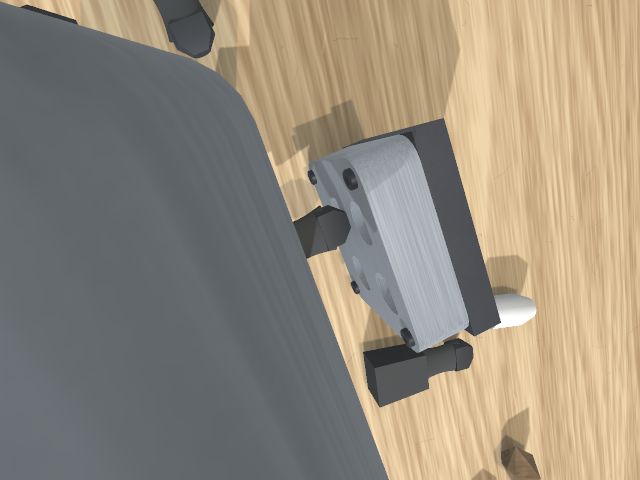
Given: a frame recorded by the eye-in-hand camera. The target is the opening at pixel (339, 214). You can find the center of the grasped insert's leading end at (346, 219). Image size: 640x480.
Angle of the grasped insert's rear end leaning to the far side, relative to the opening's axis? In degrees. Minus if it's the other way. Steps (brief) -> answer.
If it were straight, the grasped insert would be seen about 77° from end-on
It's seen about 73° from end-on
Its rear end leans 77 - 73 = 4° to the near side, so its tip points to the far side
=> -4
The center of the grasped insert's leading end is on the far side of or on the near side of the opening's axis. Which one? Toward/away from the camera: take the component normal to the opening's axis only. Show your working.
Tip at (346, 219), opening at (339, 214)
Gap along the axis ≈ 0.3 mm
Pushed straight in, it lands at (347, 219)
Its miss has a component of 5.8 px to the near side
Scale that way ≈ 0.68 px/mm
Offset = 5.8 / 0.68 = 8.5 mm
=> Near side
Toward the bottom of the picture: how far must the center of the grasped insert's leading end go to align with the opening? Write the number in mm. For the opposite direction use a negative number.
-2.4
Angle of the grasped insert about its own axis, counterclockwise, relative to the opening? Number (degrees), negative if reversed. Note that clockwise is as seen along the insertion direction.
-3
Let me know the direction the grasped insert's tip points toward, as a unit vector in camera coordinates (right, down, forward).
[0.89, -0.41, 0.21]
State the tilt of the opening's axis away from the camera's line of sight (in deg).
78
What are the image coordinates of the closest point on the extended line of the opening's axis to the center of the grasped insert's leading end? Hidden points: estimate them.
(338, 215)
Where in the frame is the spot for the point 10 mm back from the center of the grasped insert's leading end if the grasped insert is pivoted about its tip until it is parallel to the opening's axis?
(317, 232)
